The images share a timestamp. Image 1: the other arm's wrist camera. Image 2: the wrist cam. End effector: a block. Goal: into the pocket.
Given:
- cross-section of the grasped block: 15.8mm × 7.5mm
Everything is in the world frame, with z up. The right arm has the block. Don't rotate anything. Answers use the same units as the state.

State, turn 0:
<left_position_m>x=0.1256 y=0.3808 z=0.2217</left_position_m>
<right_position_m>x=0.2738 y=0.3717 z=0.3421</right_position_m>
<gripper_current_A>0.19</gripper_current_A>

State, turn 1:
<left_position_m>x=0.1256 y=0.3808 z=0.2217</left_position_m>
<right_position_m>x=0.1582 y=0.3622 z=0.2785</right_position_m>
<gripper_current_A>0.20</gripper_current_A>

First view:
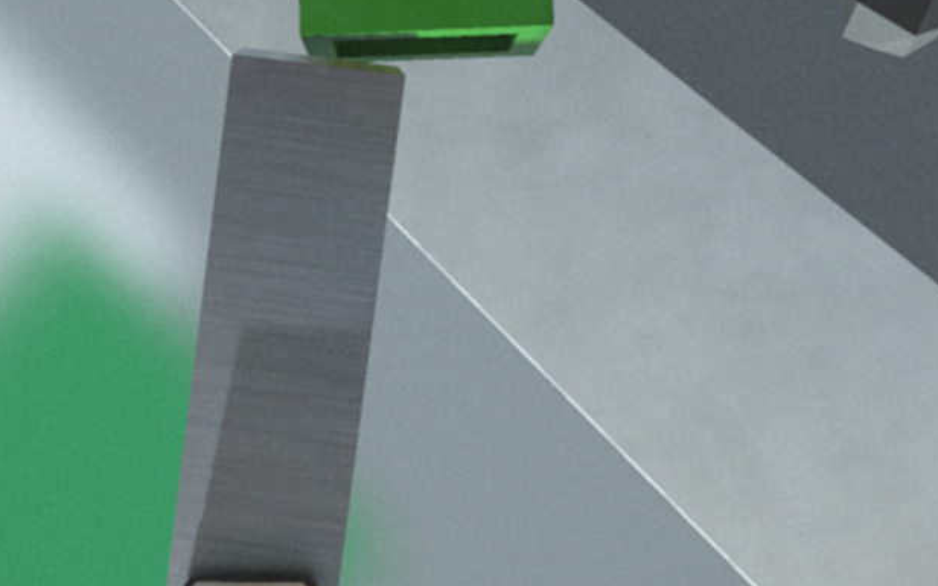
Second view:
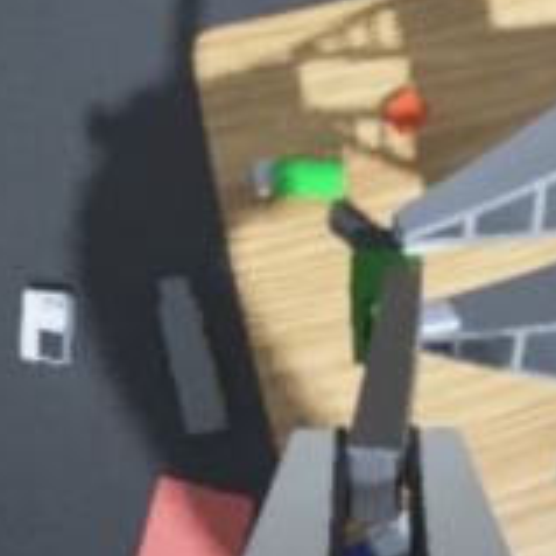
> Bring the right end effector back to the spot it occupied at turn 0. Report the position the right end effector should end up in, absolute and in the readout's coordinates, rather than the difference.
x=0.2738 y=0.3717 z=0.3421
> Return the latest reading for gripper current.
0.20 A
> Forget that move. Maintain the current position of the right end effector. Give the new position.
x=0.1582 y=0.3622 z=0.2785
